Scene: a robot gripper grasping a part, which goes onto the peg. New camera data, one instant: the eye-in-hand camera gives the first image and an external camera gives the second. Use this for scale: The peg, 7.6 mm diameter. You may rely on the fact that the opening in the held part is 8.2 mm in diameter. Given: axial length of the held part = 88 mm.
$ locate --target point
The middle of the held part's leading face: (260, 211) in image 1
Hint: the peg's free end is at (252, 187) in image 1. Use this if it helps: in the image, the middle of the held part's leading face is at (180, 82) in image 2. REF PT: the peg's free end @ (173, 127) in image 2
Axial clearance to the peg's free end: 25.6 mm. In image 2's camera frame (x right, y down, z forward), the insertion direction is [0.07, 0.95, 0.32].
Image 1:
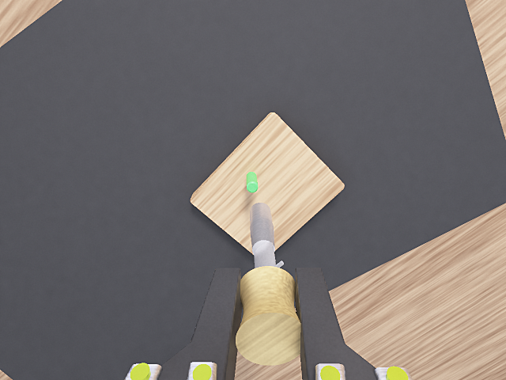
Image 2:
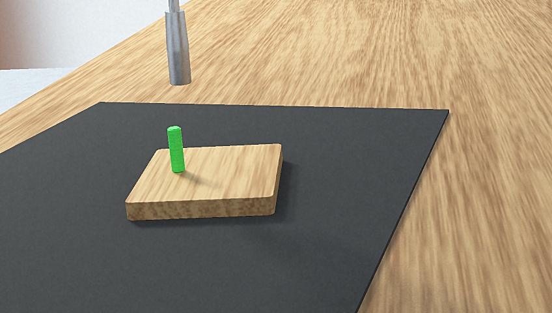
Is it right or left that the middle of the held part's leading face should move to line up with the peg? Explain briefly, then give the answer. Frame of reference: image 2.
Leading end at (180, 82), peg at (173, 127)
Gap along the axis ≈ 25.6 mm
Pushed straight on, it lands at (185, 128)
Its miss has a component of 11.6 px right
Scale that way ≈ 1.82 px/mm
Offset = 11.6 / 1.82 = 6.4 mm
So: Left

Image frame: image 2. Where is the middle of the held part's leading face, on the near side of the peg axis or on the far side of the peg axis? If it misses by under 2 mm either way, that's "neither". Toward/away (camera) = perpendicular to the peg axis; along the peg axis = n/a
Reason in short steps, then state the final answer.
Image 2: leading end at (180, 82), peg at (173, 127)
Image 1: leading end at (260, 211), peg at (252, 187)
Let g be the gap along the axis, d the offset away from image 2's camera, and s the offset to the right in image 2
s ≈ 6.4 mm
In image 2 it looks 23.8 mm out along the axis: 0.96 g + 0.27 d = 23.8
In image 1 it looks 14.1 mm out along the axis: 0.31 g - 0.75 d + 0.58 s = 14.1
Solving: g = 25.7 mm, d = -3.2 mm
So: Near side

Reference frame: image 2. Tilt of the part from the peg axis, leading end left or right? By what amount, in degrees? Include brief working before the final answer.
Leading end at (180, 82)
30 mm back along its center line: (176, 28)
If it were straight, that would be at (174, 27)
The difference has a component of 1.0 px right
At about 1.9 px/mm, that's 1.0 / 1.9 = 0.5 mm
Its tail end leans asin(0.5 / 30) = 1° that way, so its leading end points left
So: Left, 1°

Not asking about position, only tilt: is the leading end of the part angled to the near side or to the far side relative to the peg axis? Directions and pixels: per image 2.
Far side
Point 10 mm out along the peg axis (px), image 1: (252, 192)
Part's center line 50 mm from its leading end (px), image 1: (264, 264)
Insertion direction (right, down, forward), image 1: [-0.04, -0.34, 0.94]
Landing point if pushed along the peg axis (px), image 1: (258, 196)
